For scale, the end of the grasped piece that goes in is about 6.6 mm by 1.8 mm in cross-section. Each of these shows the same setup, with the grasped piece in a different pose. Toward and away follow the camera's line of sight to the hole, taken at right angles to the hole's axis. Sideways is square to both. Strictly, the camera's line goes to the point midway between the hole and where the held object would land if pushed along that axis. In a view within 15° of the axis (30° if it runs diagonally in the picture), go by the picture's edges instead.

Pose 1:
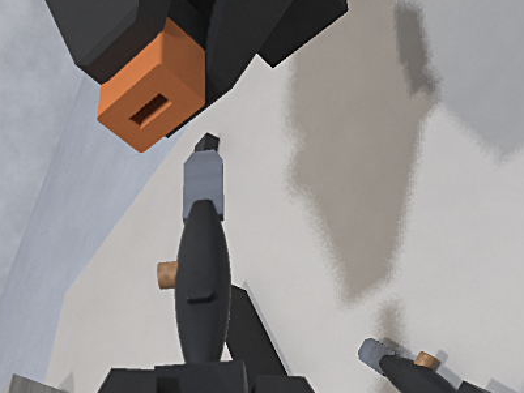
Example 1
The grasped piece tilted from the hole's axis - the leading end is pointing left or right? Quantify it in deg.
0 degrees
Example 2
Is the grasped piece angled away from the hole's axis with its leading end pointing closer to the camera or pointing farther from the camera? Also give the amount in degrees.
0 degrees
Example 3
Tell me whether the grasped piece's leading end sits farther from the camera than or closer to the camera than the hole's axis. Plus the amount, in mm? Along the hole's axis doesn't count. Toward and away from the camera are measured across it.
4 mm farther
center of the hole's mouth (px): [150, 111]
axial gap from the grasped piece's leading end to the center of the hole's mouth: 6 mm

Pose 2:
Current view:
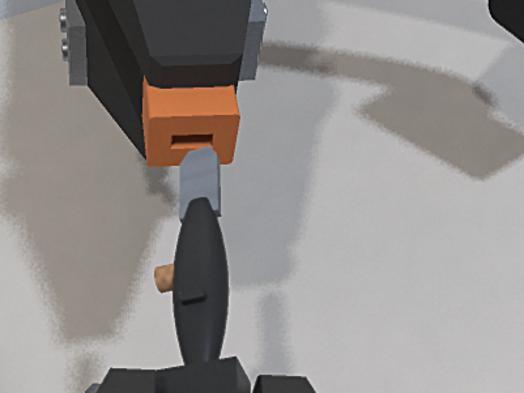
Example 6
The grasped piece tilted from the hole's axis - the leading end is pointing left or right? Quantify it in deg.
6 degrees right
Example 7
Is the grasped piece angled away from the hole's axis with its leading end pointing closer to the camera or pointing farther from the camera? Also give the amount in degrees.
1 degree closer
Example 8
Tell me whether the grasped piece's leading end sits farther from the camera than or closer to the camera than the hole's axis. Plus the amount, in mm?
4 mm closer
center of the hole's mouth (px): [192, 141]
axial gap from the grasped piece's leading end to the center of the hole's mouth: 7 mm

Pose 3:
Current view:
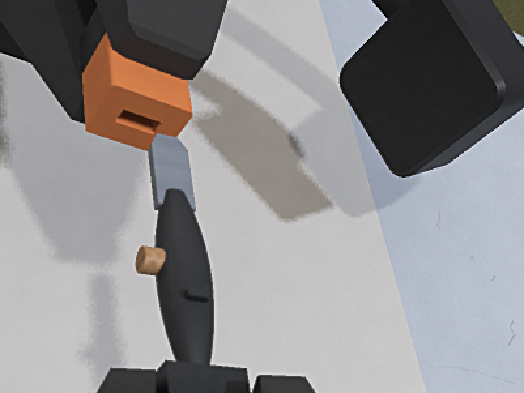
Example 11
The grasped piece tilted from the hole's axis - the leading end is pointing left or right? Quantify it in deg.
0 degrees
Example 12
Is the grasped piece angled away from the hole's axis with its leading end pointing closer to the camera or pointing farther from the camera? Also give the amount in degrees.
0 degrees
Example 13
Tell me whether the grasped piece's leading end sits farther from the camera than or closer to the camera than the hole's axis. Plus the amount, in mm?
3 mm closer
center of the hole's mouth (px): [138, 122]
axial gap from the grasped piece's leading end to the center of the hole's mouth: 7 mm

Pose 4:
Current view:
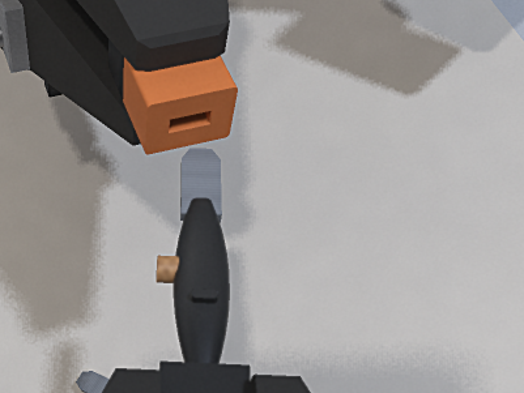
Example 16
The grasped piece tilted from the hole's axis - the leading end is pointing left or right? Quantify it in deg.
17 degrees right
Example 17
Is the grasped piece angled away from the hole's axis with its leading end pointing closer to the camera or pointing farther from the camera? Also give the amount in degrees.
10 degrees farther
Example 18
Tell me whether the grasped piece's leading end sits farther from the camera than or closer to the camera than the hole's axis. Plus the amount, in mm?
1 mm farther
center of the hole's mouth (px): [190, 121]
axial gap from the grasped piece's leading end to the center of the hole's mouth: 6 mm

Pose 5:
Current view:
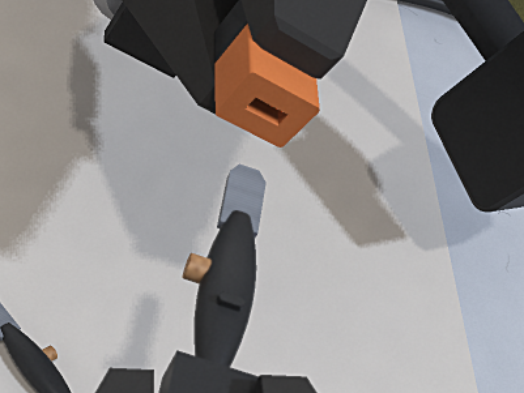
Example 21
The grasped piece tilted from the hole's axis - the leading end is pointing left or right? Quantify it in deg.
8 degrees right
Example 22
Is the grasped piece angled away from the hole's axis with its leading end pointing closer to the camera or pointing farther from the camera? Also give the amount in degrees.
7 degrees farther
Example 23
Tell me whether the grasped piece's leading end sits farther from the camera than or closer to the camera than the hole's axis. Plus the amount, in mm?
2 mm closer
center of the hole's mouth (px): [267, 112]
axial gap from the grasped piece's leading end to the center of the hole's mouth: 15 mm

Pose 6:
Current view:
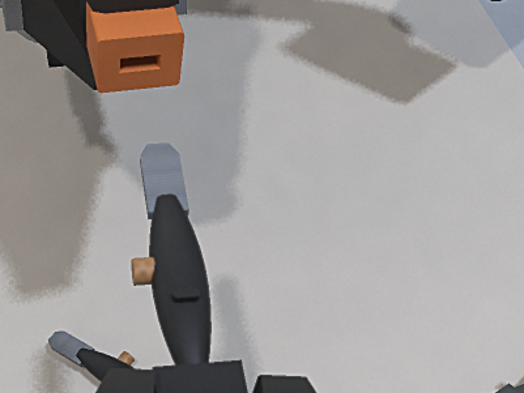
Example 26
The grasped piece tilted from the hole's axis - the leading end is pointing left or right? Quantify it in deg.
5 degrees right
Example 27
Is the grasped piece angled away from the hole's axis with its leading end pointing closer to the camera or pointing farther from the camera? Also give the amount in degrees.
1 degree closer
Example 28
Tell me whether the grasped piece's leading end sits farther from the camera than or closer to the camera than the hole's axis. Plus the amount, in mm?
2 mm closer
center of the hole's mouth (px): [140, 63]
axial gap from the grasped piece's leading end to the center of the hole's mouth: 23 mm

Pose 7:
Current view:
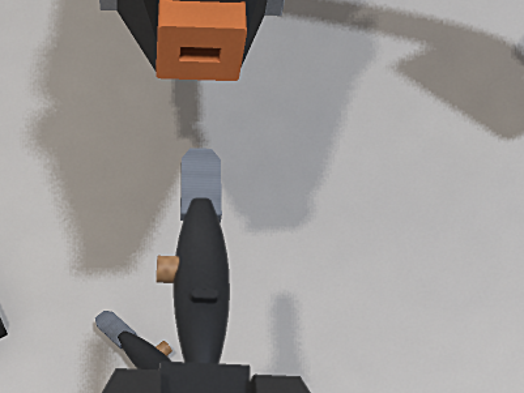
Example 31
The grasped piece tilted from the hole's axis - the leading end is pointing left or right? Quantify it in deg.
0 degrees
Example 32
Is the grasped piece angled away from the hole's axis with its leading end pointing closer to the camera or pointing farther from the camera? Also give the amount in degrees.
0 degrees
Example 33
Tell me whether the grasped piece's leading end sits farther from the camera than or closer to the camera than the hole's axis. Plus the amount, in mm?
0 mm
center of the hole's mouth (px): [199, 54]
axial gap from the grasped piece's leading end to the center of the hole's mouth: 26 mm
